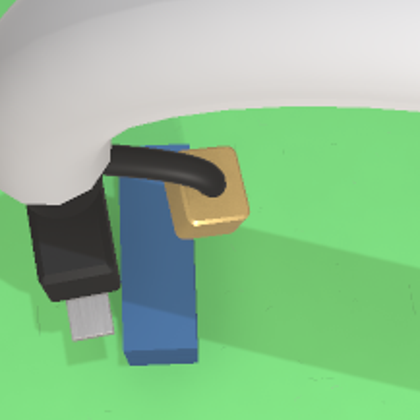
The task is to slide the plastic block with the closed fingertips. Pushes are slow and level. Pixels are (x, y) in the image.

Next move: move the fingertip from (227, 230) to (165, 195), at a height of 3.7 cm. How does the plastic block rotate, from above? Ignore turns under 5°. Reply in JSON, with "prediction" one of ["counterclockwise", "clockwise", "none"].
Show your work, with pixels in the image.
In the image, it goes mostly left.
The center of mass is at (159, 256). Projected to the push's height, it's at (157, 249).
The push's line passes above the center of mass.
Pushing left, above the center of mass, turns it counterclockwise.
Answer: {"prediction": "counterclockwise"}
